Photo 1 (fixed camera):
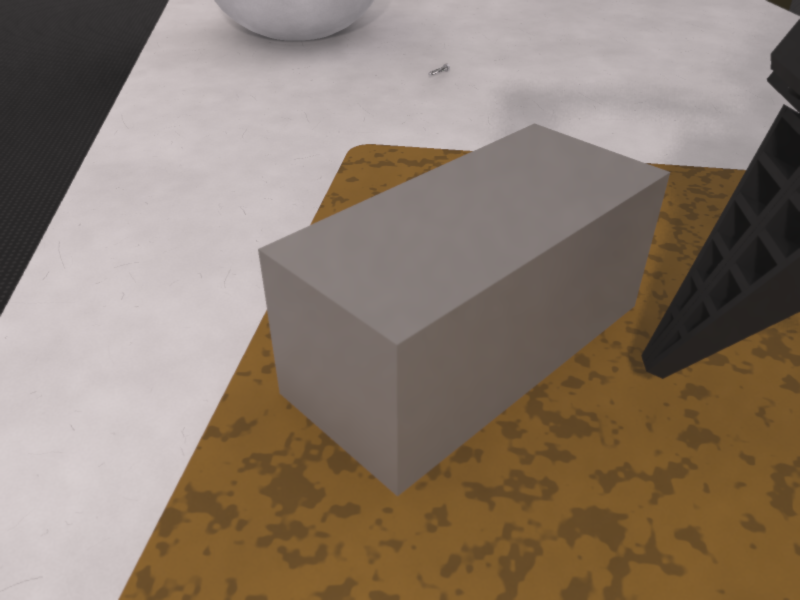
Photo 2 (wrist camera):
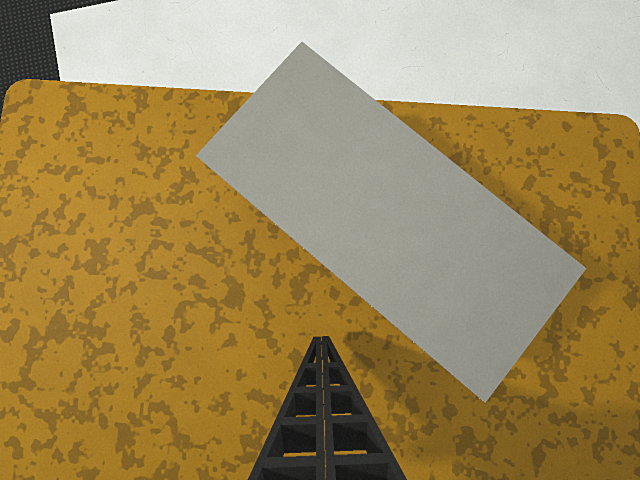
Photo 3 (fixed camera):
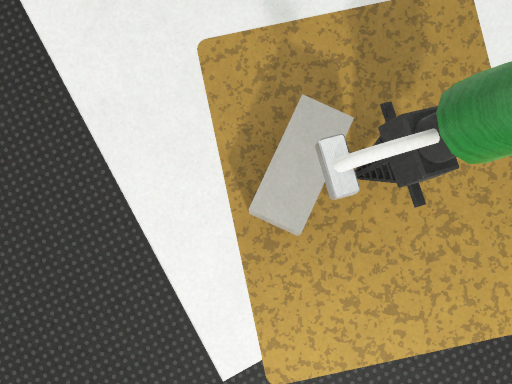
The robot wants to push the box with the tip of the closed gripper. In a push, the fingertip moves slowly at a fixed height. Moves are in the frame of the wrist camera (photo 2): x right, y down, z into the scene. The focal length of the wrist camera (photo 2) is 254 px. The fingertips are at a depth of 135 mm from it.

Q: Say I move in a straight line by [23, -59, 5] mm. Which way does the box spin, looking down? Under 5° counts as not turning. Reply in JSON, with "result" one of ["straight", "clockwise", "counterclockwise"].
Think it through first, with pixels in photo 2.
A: The push goes from [321, 341] to [363, 230].
In photo 2, it goes mostly up.
The center of mass is at [370, 223]. Projected to the push's height, it's at [365, 227].
The push's line passes through the center of mass.
Pushing up, through the center of mass, slides it with almost no turn.
Answer: {"result": "straight"}
